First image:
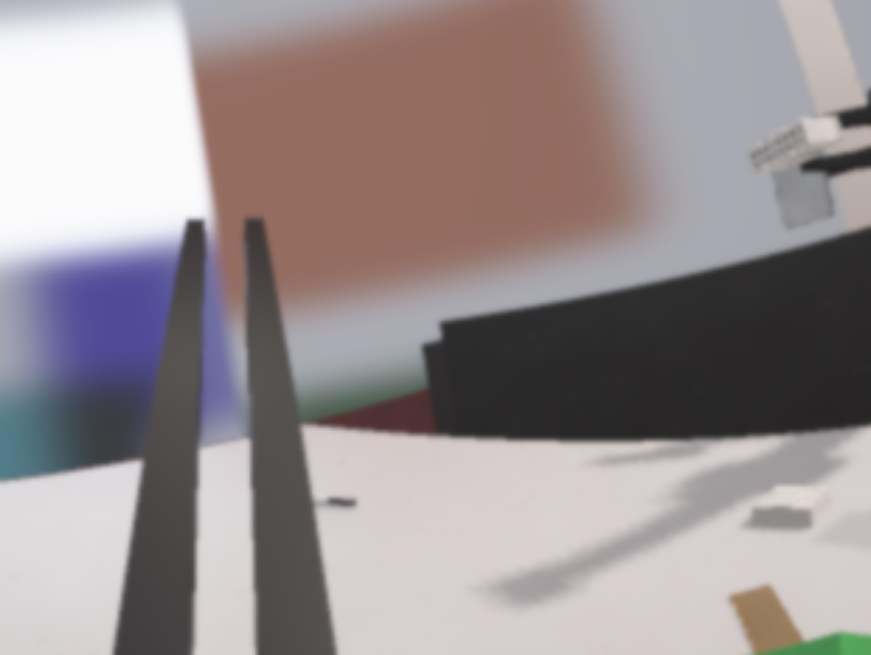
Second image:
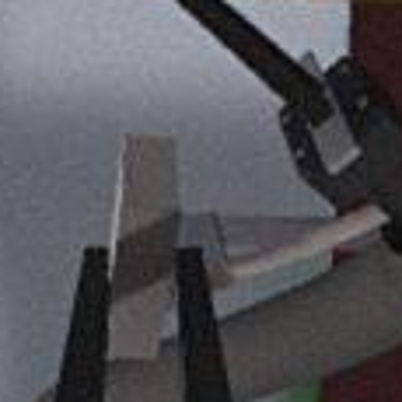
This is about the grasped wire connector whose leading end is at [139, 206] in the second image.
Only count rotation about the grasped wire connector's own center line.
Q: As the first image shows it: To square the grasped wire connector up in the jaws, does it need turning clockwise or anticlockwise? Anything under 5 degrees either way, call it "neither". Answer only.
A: clockwise
